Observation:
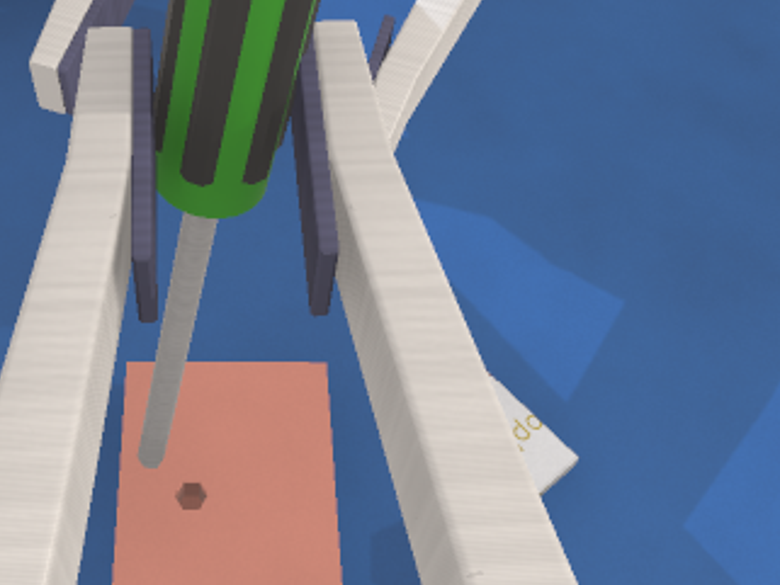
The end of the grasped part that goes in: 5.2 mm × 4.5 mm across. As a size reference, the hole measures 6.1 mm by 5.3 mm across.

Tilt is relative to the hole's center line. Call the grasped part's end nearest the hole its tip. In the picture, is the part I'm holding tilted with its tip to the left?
Yes
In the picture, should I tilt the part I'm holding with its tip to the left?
No
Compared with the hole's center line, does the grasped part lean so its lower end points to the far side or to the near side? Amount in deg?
3° to the near side
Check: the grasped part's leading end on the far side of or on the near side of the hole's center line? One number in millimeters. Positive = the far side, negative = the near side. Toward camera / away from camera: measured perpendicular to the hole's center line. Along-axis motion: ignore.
4
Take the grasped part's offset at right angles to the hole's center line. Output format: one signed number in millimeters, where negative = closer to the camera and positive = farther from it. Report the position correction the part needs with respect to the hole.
-4
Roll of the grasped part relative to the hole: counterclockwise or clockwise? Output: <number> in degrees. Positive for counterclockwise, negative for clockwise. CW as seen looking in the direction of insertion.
3
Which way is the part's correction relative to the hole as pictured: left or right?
Right
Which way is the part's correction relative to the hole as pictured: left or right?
Right
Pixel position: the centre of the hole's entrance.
[190, 495]
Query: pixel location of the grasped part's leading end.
[150, 458]
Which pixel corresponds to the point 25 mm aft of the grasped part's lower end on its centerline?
[165, 386]
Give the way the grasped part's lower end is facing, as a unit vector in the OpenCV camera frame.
[-0.16, 0.71, 0.69]
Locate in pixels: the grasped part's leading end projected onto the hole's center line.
[190, 475]
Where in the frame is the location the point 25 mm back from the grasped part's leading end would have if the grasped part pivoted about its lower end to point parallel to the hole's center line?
[146, 392]
